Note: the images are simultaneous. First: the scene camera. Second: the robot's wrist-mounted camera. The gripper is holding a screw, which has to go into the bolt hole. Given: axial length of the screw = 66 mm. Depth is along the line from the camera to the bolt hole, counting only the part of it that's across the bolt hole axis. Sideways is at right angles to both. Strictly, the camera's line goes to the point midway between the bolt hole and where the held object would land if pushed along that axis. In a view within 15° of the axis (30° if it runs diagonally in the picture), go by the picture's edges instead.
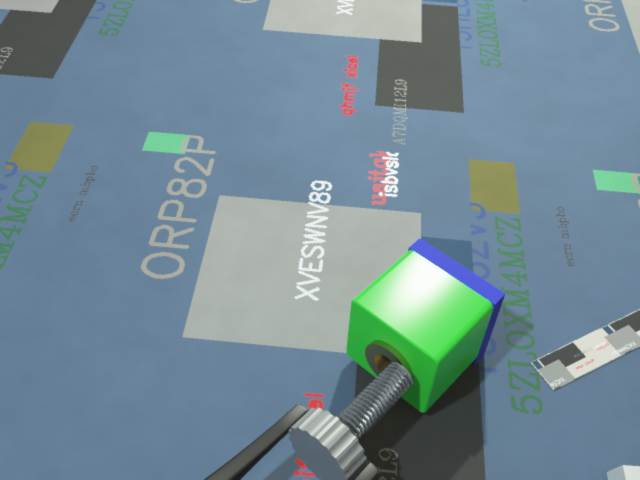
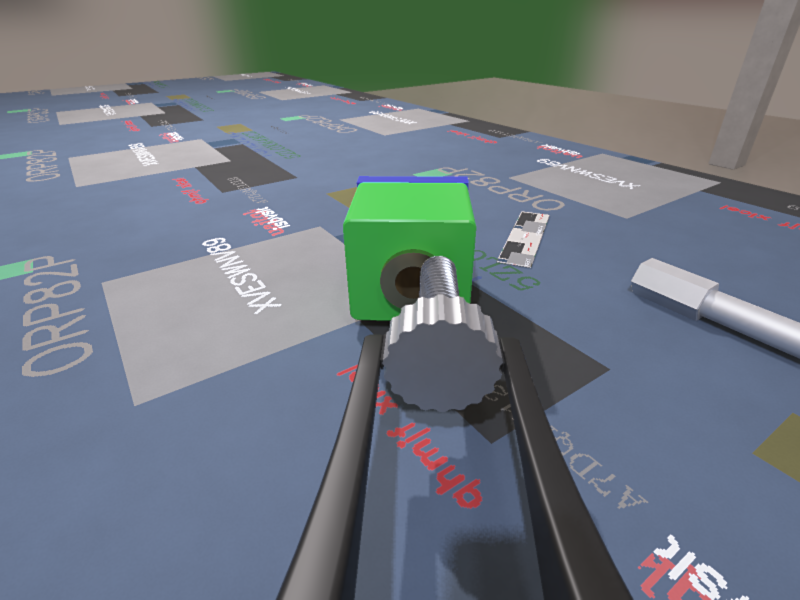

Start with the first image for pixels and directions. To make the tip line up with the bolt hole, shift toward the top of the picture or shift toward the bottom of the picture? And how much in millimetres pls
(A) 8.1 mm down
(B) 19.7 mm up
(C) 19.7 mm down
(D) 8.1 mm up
D

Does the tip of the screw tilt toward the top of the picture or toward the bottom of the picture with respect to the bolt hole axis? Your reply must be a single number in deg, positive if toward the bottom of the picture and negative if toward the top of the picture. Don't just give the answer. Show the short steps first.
Tip at (401, 373)
50 mm back along its center line: (338, 436)
If it were straight, that would be at (338, 437)
The difference has a component of 0.1 px toward the top of the picture
At about 2.08 px/mm, that's 0.1 / 2.08 = 0.0 mm
Its rear end leans asin(0.0 / 50) = 0° that way
Answer: 0

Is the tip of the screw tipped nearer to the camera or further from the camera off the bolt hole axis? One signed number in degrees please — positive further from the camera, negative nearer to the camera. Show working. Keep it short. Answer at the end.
Tip at (401, 373)
50 mm back along its center line: (338, 436)
If it were straight, that would be at (338, 437)
The difference has a component of 0.1 px nearer to the camera
At about 0.78 px/mm, that's 0.1 / 0.78 = 0.1 mm
Its rear end leans asin(0.1 / 50) = 0° that way
Answer: 0

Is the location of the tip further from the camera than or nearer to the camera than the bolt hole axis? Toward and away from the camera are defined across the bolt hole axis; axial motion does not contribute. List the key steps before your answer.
The first image: tip at (401, 373), bolt hole at (386, 366)
The second image: tip at (438, 270), bolt hole at (413, 282)
Let g be the gap along the axis, d the offset away from the first image's camera, and s the offset downward in the first image
s ≈ 8.1 mm
In the first image it looks -3.2 mm out along the axis: 0.88 g + 0.47 d - 0.01 s = -3.2
In the second image it looks -5.8 mm out along the axis: 0.5 g + 0.83 d + 0.23 s = -5.8
Solving: g = 2.0 mm, d = -10.5 mm
Answer: nearer

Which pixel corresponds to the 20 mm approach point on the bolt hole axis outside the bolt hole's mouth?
(362, 390)

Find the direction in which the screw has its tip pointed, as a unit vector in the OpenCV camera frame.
[0.68, -0.53, 0.51]

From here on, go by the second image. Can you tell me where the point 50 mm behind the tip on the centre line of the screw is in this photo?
(440, 339)

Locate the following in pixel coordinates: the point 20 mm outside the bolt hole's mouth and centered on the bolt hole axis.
(412, 307)

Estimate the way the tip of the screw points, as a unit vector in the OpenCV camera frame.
[0.05, -0.53, 0.84]

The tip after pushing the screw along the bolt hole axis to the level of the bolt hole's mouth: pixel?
(438, 268)

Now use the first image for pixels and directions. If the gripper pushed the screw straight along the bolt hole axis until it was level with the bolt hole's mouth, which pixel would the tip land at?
(404, 371)
